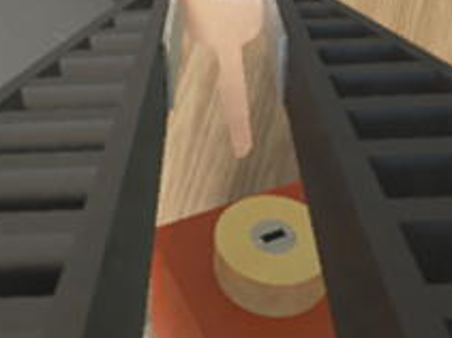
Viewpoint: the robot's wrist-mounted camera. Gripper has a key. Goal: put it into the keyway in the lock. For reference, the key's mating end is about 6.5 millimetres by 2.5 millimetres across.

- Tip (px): (240, 154)
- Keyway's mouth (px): (273, 236)
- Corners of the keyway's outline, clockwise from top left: (259, 236), (281, 228), (287, 235), (265, 244)
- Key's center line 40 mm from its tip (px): (222, 15)
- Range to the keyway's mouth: 16.4 cm
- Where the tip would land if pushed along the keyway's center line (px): (236, 220)

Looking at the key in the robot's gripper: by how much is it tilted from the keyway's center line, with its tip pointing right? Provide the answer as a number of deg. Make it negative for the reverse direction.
8

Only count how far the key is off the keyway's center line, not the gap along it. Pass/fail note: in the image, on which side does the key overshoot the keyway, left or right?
Left

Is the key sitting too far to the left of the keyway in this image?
Yes

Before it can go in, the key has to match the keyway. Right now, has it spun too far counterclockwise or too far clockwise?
clockwise

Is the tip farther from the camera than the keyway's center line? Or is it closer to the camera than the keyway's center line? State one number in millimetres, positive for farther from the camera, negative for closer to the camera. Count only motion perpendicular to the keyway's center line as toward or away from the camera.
4.1

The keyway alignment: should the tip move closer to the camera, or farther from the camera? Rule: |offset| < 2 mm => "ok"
Closer
